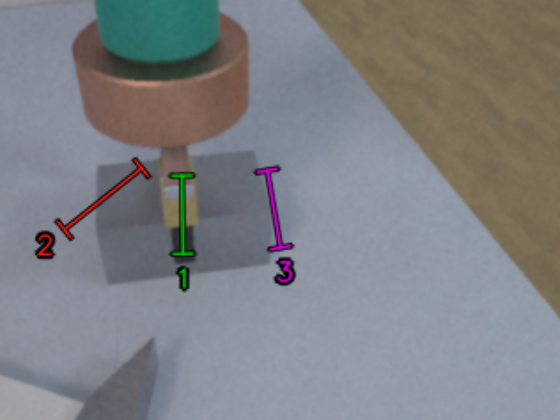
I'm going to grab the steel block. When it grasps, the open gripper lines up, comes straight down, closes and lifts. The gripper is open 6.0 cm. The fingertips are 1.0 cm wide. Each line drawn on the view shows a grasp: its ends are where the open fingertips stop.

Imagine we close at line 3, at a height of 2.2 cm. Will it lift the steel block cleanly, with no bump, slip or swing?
No
